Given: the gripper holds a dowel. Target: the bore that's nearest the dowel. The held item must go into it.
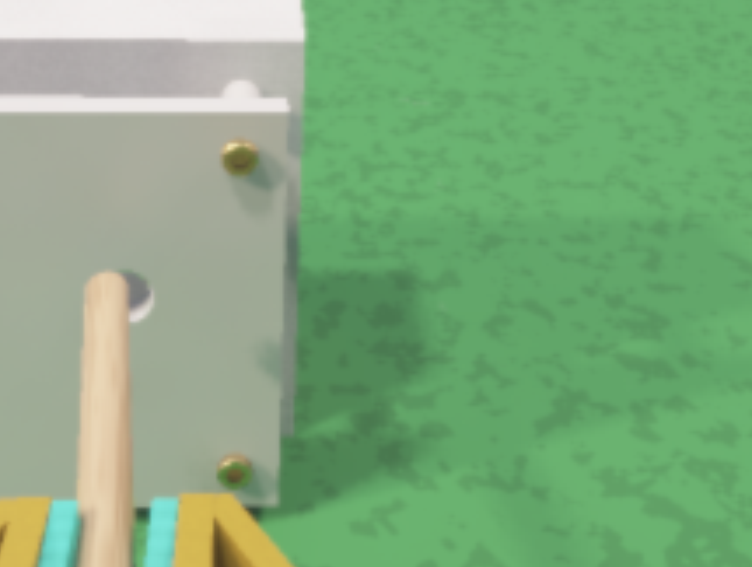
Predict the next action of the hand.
Tilt the dowel's tail end 6° left and 4° farther from the camera, pivoting on its leading end. Shift the dowel 2 mm right and 5 mm farther from the camera. Then guide it straight in.
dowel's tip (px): [106, 289]
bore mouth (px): [124, 297]
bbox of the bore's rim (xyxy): [100, 275, 149, 319]
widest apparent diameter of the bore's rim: 50 px
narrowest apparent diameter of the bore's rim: 44 px
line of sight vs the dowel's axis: 28°
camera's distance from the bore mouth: 15.8 cm
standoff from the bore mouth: 7 mm
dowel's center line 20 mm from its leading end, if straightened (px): [83, 403]
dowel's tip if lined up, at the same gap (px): [118, 332]
